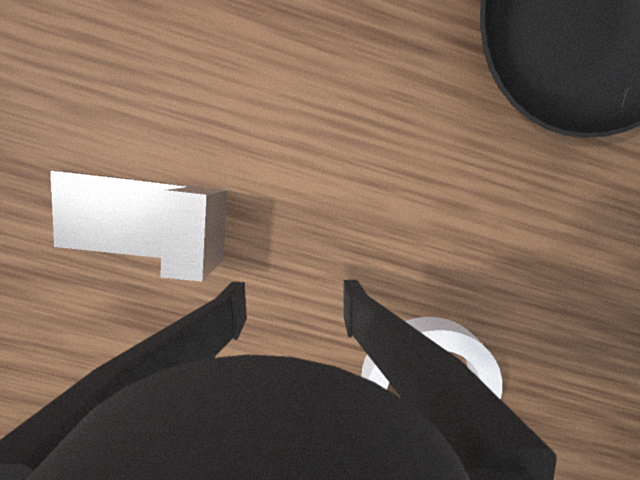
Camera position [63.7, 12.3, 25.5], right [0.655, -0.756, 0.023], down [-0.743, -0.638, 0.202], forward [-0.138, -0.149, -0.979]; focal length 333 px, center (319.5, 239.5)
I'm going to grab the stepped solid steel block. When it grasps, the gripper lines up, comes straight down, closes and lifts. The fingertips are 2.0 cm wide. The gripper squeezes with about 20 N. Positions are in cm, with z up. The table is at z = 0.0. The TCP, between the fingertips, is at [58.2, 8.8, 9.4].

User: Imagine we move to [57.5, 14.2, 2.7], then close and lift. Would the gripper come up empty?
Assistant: Yes.

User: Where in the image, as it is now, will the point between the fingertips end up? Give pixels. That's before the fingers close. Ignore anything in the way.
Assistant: [232, 222]
